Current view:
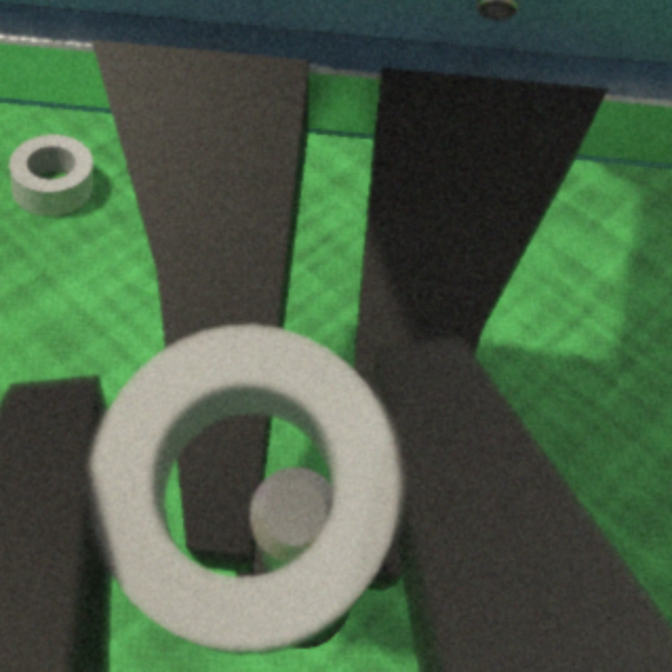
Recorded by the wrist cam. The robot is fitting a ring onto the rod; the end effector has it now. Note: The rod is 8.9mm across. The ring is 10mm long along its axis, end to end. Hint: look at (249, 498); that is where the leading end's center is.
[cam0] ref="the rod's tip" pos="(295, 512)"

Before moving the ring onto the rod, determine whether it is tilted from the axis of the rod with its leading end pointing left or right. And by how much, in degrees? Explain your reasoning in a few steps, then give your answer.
Leading end at (249, 498)
10 mm back along its center line: (243, 476)
If it were straight, that would be at (243, 476)
The difference has a component of 0.5 px right
At about 14.22 px/mm, that's 0.5 / 14.22 = 0.0 mm
Its rear end leans asin(0.0 / 10) = 0° that way
Answer: 0 deg
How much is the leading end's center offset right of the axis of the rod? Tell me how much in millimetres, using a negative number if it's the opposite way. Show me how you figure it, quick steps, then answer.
Leading end at (249, 498), rod at (295, 512)
Gap along the axis ≈ 22.7 mm
Pushed straight on, it lands at (260, 536)
Its miss has a component of 35.2 px left
Scale that way ≈ 10.46 px/mm
Offset = 35.2 / 10.46 = 3.4 mm
Answer: -3.4
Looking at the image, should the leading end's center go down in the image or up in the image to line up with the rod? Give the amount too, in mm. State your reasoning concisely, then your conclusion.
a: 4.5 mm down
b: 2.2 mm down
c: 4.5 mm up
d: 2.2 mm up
Leading end at (249, 498), rod at (295, 512)
Gap along the axis ≈ 22.7 mm
Pushed straight on, it lands at (260, 536)
Its miss has a component of 24.2 px down in the image
Scale that way ≈ 11.09 px/mm
Offset = 24.2 / 11.09 = 2.2 mm
Answer: d
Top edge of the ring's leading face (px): (251, 359)
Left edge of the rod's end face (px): (264, 512)
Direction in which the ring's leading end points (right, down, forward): [0.02, 0.47, 0.88]
